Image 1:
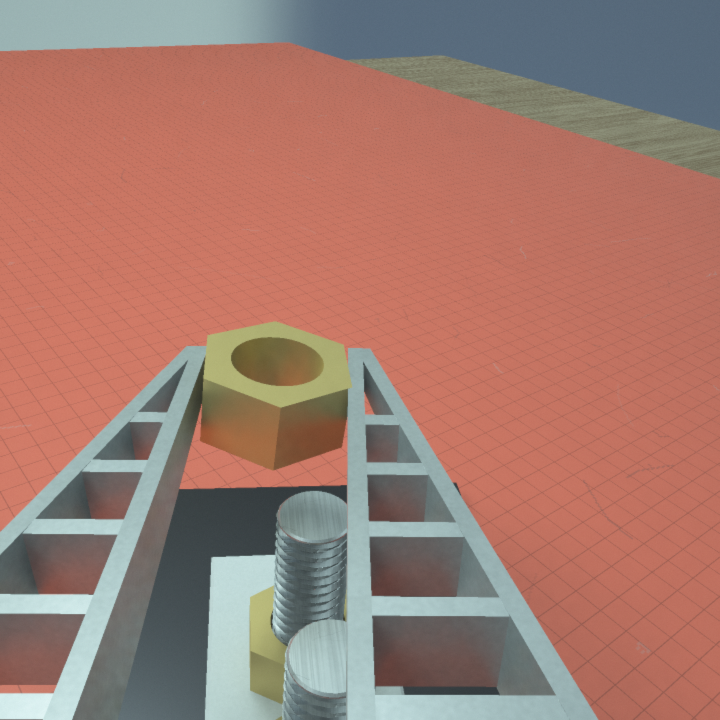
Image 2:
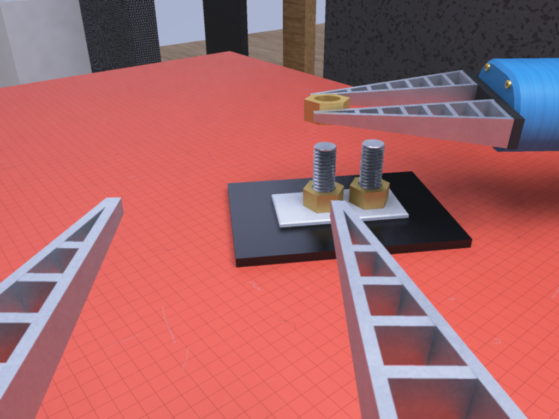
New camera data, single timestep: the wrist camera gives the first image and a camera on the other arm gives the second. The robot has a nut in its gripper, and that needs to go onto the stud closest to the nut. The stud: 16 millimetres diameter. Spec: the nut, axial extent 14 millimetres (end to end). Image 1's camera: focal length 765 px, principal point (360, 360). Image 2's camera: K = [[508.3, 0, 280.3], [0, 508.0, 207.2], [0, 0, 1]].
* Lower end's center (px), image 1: (271, 421)
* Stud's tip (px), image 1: (315, 514)
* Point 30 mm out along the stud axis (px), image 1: (324, 391)
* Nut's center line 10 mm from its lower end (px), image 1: (276, 377)
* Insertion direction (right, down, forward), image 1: [-0.08, 0.86, 0.51]
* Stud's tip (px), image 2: (325, 145)
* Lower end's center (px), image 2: (326, 119)
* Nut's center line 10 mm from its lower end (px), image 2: (327, 104)
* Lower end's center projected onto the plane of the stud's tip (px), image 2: (325, 151)
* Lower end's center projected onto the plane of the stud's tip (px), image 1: (268, 509)
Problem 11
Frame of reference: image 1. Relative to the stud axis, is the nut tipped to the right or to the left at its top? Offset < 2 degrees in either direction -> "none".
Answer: Right
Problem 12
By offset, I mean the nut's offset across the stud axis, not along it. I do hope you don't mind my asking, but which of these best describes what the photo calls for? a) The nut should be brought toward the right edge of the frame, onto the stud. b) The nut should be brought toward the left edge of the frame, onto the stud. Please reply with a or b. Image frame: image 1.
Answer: a
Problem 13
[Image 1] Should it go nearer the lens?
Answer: Yes
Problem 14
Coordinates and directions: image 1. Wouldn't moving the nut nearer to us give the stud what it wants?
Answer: Yes
